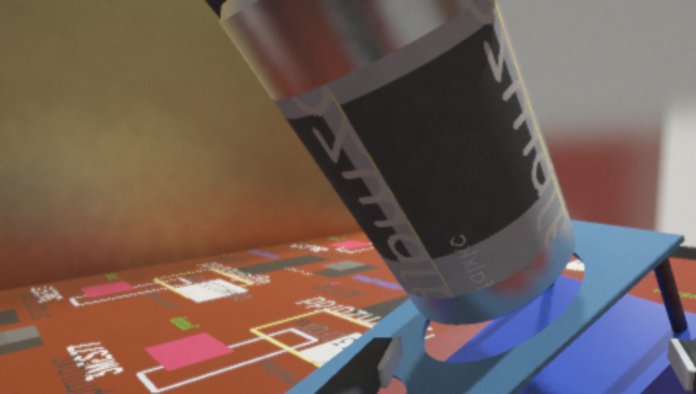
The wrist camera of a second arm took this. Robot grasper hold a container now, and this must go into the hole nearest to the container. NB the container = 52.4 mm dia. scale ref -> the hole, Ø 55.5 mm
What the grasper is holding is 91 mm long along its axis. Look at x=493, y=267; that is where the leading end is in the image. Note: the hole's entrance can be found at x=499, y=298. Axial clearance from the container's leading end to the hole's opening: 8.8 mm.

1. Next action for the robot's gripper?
Swing the container's rear end 7° away from the viewer, pivoting on its leading end. Move the container 3 mm to the left and 3 mm toward the viewer. Then push it straight in.
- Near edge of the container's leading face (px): x=517, y=309
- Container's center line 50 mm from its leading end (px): x=411, y=101
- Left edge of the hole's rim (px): x=421, y=341
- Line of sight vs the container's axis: 58°
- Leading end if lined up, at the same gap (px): x=486, y=275
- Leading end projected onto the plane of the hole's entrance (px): x=506, y=290
